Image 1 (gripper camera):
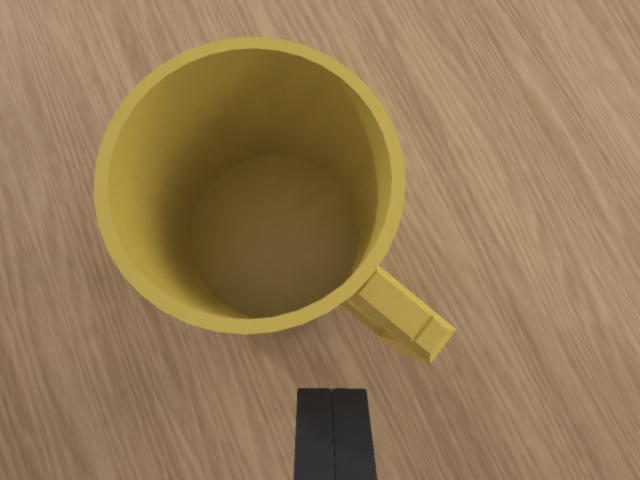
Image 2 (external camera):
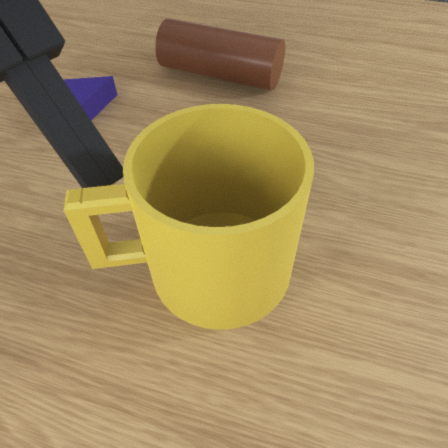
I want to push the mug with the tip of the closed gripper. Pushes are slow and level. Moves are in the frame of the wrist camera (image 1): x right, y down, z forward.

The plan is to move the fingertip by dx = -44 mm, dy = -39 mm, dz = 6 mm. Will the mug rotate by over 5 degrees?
Yes.

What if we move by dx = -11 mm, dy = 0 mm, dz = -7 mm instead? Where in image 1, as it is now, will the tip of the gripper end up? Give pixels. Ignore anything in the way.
[294, 404]

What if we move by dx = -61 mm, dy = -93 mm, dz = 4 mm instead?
[145, 110]
